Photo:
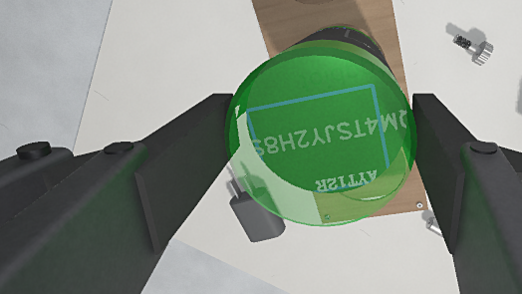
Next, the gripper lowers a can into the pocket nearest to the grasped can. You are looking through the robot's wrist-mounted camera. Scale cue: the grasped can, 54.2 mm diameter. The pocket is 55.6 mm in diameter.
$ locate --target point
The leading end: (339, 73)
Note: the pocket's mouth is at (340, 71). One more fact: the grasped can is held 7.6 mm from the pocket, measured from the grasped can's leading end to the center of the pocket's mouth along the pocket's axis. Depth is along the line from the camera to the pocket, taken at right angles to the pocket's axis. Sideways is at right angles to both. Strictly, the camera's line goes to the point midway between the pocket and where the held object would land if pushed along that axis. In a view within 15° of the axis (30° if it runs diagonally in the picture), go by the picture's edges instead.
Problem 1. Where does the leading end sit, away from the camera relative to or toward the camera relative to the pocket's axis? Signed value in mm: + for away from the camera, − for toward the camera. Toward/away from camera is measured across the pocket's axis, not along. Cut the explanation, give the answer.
-0.2

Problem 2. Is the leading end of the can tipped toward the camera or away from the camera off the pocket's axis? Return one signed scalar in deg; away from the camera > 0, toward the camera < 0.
6

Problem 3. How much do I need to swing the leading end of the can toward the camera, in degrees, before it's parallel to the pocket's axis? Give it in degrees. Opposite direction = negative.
6

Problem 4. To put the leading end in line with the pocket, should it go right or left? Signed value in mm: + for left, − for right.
-0.1
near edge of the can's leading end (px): (357, 33)
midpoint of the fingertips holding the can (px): (323, 120)
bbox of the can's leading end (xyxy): [296, 29, 382, 115]
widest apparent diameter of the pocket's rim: 93 px
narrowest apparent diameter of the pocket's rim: 89 px
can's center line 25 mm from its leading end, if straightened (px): (333, 86)
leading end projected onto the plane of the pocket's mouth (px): (340, 70)
